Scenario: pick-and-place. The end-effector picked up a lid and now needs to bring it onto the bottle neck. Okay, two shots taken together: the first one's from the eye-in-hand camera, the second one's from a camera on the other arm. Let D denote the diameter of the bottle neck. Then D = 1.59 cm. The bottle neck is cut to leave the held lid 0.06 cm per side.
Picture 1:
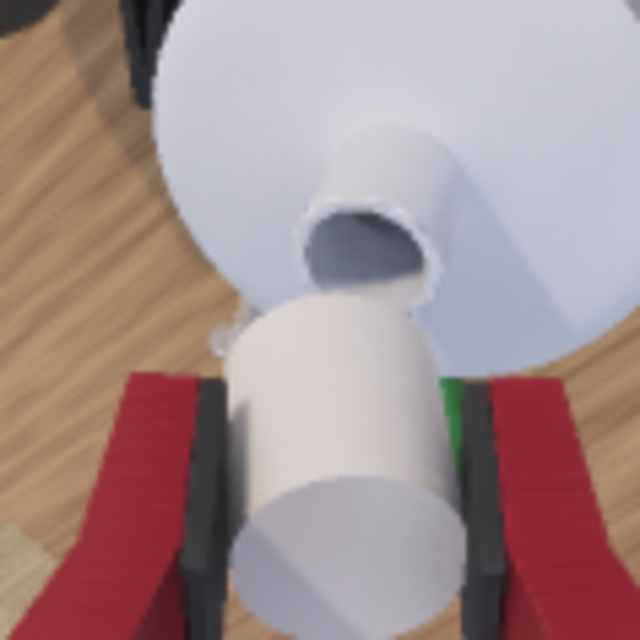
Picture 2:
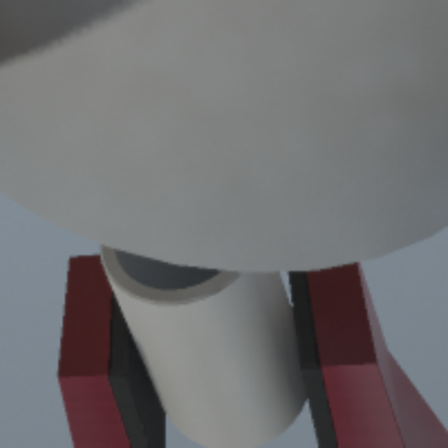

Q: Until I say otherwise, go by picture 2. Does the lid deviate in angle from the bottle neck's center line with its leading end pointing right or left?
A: left
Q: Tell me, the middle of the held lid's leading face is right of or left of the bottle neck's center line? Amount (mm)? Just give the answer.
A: left, 0.3 mm
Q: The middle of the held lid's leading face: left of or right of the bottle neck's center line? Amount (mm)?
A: left, 0.3 mm
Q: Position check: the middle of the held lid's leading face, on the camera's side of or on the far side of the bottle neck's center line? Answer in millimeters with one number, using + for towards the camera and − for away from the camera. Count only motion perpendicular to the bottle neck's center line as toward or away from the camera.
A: -4.7
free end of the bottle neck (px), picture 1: [365, 262]
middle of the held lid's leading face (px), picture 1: [330, 377]
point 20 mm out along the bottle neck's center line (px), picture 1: [312, 378]
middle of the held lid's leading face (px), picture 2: [178, 231]
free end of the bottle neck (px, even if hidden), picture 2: [185, 178]
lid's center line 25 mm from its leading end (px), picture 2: [229, 365]
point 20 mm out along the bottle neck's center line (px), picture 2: [175, 299]
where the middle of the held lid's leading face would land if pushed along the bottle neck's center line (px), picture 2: [184, 149]
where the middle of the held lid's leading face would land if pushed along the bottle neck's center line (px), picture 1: [364, 300]
